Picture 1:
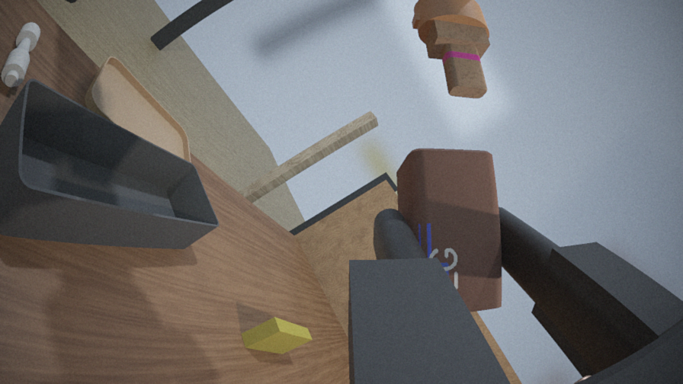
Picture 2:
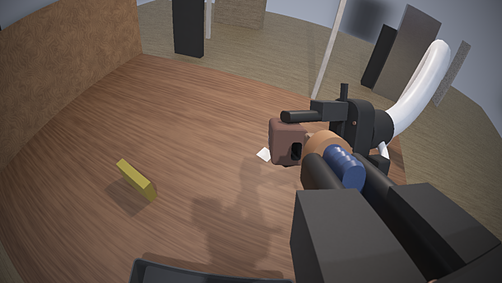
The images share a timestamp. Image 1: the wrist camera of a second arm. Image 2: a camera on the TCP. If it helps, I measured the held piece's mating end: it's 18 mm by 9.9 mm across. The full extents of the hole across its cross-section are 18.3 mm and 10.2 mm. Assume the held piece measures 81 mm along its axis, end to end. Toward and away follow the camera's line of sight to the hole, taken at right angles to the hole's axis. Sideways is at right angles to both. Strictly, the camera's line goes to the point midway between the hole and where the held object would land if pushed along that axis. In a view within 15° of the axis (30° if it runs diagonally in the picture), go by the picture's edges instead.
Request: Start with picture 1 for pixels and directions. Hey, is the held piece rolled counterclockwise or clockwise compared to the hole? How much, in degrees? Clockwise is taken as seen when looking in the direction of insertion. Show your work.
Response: Across its tip, its midline runs from (451, 90) to (484, 94)
Matched to the hole, that would run from (450, 90) to (484, 94)
So it's rolled about 1° counterclockwise
Final answer: counterclockwise, 1 degree
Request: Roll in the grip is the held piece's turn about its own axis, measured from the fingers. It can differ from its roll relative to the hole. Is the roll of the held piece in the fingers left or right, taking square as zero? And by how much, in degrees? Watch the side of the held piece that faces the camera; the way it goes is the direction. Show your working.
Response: Across its tip, its midline runs from (451, 90) to (484, 94)
Square in the fingers, that would run from (451, 90) to (484, 94)
So it's rolled about 0°
Final answer: 0 degrees
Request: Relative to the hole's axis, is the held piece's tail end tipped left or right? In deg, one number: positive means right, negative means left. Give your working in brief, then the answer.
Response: Tip at (468, 92)
50 mm back along its center line: (449, 14)
If it were straight, that would be at (448, 16)
The difference has a component of 0.8 px right
At about 1.82 px/mm, that's 0.8 / 1.82 = 0.4 mm
Its tail end leans asin(0.4 / 50) = 0° that way
Final answer: 0
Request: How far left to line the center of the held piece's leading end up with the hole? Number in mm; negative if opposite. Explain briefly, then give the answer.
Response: Tip at (468, 92), hole at (439, 156)
Gap along the axis ≈ 30.0 mm
Pushed straight in, it lands at (479, 155)
Its miss has a component of 39.8 px right
Scale that way ≈ 2.36 px/mm
Offset = 39.8 / 2.36 = 16.9 mm
Final answer: 16.9
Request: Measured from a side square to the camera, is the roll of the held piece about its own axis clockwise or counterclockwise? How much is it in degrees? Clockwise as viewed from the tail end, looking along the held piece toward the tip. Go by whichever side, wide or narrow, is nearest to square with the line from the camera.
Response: counterclockwise, 29 degrees
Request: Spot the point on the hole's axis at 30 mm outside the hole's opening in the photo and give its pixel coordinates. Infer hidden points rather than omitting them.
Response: (431, 93)
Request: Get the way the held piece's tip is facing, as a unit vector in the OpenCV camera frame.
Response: [0.00, 0.98, -0.20]
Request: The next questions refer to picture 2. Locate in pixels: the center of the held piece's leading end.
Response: (309, 143)
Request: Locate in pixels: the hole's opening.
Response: (296, 151)
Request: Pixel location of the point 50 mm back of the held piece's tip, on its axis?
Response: (329, 167)
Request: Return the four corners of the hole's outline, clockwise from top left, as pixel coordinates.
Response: (291, 142), (302, 142), (300, 160), (290, 160)
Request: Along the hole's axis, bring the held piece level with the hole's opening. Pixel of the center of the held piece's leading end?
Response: (301, 134)
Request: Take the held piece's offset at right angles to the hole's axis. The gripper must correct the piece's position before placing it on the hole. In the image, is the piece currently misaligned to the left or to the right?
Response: To the right
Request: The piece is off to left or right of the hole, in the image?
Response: Right
